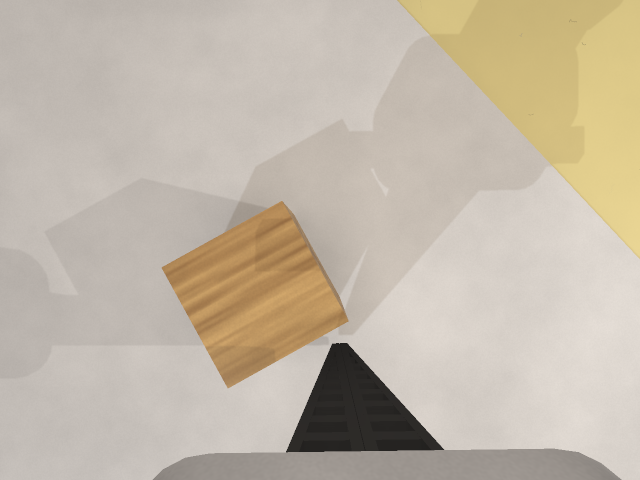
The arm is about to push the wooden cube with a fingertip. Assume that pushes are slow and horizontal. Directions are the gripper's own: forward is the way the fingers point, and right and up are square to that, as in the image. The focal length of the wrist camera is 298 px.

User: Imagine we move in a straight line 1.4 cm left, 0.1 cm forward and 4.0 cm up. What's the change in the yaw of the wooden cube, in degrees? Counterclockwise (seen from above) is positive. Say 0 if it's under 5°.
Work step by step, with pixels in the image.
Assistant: The push goes from (339, 347) to (312, 271).
In the image, it goes mostly up.
The center of mass is at (267, 284). Projected to the push's height, it's at (273, 279).
The push's line passes right of the center of mass.
Pushing up, right of the center of mass, turns it counterclockwise.
Answer: 28

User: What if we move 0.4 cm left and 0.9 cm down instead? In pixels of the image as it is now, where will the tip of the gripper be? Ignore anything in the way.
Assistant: (332, 363)
